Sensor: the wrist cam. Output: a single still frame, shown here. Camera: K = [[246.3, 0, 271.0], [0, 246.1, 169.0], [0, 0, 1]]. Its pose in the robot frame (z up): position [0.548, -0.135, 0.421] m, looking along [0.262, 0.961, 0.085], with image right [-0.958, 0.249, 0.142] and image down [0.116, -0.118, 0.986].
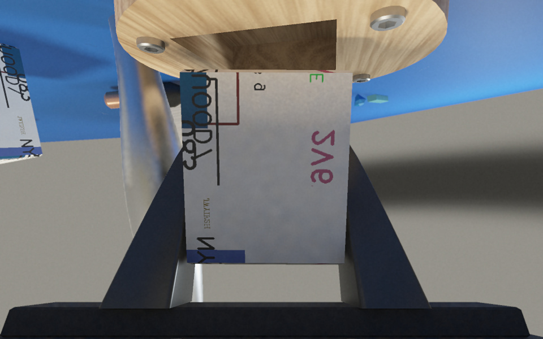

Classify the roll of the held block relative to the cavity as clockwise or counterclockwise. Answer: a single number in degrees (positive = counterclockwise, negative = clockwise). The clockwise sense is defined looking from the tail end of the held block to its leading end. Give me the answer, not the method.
-14
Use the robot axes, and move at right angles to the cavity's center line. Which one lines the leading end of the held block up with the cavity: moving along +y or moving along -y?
+y
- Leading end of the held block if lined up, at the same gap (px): [268, 87]
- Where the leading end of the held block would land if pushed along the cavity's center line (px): [267, 56]
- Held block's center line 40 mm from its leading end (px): [267, 208]
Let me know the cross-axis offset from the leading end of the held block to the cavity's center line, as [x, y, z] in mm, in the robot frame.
[0.0, 1.4, 0.0]
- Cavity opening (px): [268, 57]
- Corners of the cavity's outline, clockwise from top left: [169, 38], [336, 19], [335, 70], [233, 77]
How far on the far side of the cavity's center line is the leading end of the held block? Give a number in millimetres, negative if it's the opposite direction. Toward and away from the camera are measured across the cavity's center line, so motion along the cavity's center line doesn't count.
-1.3
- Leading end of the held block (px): [267, 87]
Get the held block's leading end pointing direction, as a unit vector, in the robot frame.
[-0.15, 0.00, -0.99]
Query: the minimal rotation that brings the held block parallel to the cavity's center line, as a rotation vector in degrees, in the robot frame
[0, 0, 0]
